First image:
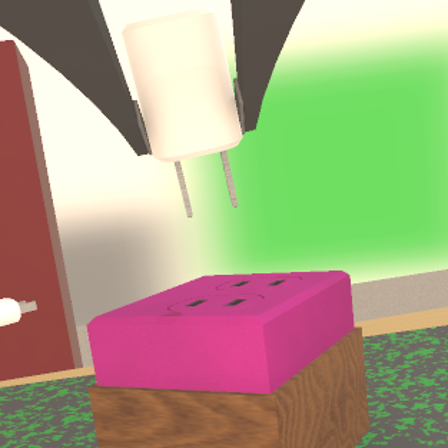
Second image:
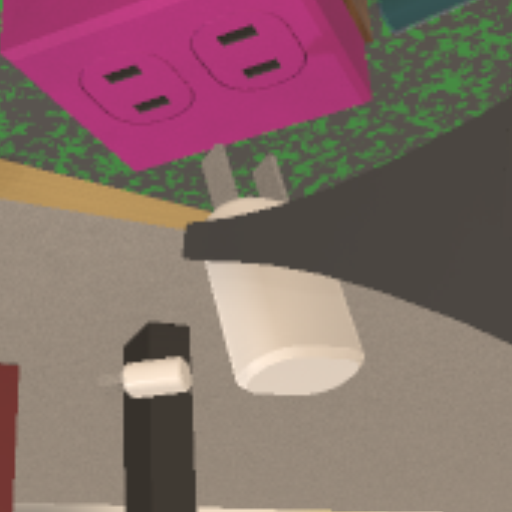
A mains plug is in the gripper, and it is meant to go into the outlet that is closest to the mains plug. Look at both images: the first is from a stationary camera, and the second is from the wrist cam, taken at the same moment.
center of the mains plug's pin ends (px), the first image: x=212, y=210
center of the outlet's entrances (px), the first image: x=215, y=302
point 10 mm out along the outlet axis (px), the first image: x=211, y=267
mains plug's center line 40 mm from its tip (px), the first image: x=177, y=57
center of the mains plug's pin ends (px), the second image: x=237, y=157
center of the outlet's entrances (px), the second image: x=249, y=52
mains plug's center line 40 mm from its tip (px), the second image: x=289, y=328
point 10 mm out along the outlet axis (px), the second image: x=252, y=90
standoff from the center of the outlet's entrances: 25.2 mm
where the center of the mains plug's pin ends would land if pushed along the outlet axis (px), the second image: x=230, y=58
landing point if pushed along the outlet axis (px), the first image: x=223, y=299
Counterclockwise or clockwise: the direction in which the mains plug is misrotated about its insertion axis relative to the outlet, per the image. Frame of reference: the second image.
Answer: counterclockwise
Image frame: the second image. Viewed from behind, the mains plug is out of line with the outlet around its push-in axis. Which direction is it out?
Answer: Counterclockwise
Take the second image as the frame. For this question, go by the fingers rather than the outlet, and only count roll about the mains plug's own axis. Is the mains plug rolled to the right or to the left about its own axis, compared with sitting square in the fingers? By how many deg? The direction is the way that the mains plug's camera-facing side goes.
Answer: 0°
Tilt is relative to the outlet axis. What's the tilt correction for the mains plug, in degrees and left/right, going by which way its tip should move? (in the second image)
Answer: 10° right
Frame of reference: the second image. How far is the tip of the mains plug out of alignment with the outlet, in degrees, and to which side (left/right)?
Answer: 10 degrees, left
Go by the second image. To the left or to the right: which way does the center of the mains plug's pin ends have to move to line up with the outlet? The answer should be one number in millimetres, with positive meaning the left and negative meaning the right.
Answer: -4.1
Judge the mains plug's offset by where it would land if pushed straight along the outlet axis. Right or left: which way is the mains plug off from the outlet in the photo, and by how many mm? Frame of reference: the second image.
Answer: Left, 4.1 mm
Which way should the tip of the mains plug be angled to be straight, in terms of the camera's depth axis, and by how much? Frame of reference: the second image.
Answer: Toward the camera, 4°
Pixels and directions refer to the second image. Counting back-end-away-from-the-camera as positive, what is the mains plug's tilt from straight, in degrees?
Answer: -4 degrees
